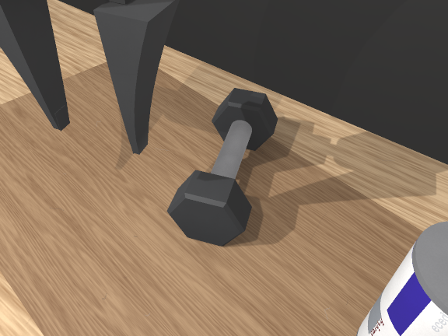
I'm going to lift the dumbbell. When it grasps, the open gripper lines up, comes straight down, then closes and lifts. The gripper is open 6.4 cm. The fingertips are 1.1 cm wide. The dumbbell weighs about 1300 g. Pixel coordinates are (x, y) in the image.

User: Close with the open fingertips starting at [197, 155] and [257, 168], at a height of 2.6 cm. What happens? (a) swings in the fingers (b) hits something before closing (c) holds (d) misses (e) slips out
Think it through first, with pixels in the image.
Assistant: Way in: clear.
The fingers overlap it by 1.7 cm from their tips.
Width at the pads: 2.3 cm
Once gripped, the pads press on it head-on.
Weight: about 1300 g
Center of mass: [229, 159], 0.0 cm horizontally from the middle of where it's gripped
The pads can hold that.
Answer: c
